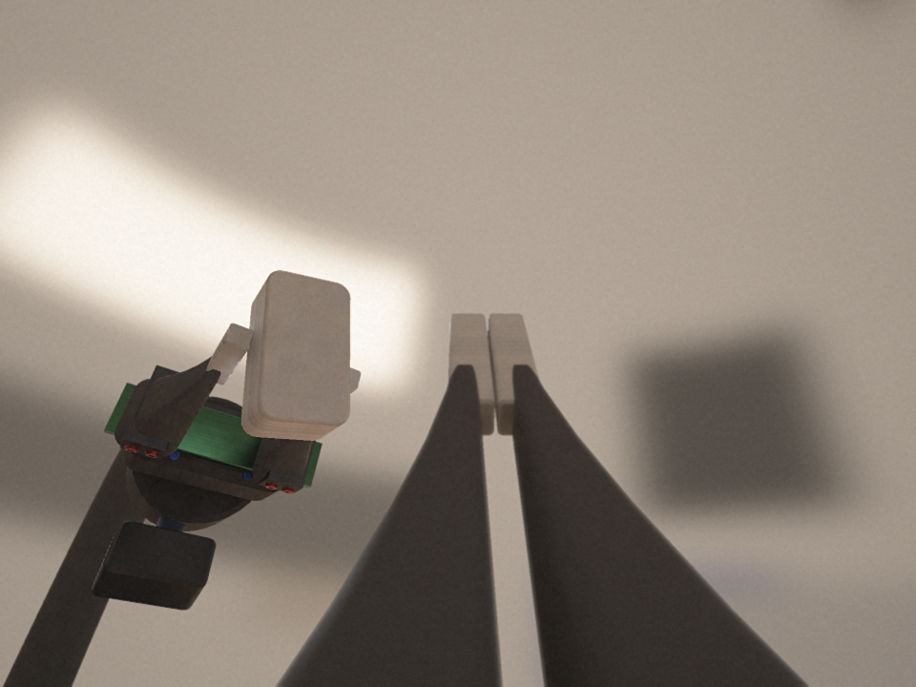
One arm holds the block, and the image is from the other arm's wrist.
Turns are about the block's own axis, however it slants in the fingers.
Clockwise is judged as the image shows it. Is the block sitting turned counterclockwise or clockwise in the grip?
Counterclockwise

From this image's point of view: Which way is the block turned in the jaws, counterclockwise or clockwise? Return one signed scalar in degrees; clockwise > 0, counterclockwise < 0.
-14

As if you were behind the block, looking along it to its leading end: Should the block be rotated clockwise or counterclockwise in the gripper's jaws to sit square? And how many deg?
14 degrees counterclockwise
